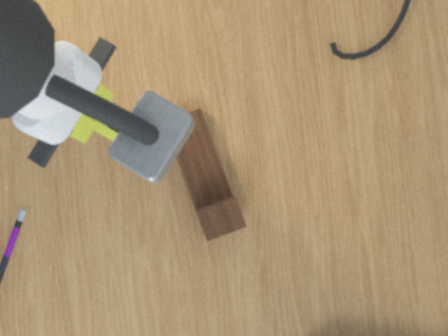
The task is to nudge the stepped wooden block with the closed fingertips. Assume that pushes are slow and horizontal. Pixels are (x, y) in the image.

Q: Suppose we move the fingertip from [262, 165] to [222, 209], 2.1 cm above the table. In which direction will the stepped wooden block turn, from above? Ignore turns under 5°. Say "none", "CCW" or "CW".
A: CW
